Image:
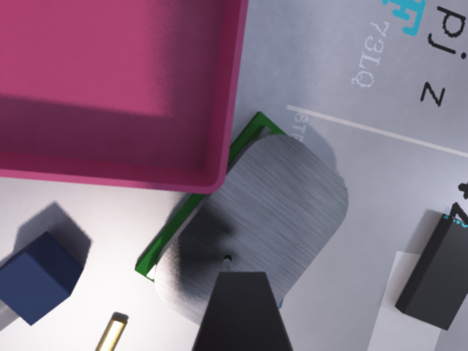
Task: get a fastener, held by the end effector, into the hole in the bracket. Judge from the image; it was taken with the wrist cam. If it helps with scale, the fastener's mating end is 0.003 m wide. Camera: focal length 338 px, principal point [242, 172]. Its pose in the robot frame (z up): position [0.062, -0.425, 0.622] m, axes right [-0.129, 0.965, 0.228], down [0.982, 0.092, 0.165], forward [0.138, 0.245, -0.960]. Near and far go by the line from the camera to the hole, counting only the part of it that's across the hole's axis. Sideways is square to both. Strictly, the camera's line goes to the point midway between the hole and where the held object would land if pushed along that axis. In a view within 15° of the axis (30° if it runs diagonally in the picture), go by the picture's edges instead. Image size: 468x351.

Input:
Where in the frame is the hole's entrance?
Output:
[228, 259]
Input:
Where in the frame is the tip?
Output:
[226, 261]
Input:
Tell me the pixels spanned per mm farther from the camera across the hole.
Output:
2.1
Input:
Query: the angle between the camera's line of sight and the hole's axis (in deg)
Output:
26.2°
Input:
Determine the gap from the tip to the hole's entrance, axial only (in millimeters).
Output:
2.3 mm
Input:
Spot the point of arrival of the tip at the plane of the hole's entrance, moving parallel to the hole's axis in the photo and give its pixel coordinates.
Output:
[225, 259]
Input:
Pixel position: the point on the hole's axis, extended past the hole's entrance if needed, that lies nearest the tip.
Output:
[229, 261]
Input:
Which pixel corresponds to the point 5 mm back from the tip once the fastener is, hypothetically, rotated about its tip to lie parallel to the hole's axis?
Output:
[228, 266]
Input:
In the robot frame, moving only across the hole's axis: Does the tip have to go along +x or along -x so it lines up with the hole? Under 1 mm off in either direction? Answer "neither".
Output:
neither
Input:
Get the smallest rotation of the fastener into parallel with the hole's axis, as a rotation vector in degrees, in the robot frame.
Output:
[2, -9, 0]
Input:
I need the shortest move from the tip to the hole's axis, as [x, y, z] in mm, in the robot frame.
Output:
[-0.2, 1.1, 0.0]
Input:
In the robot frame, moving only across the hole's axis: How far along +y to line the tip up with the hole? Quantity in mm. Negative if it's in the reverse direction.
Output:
+1.1
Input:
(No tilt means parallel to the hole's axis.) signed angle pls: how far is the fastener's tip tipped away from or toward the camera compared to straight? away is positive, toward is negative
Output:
-9.0°
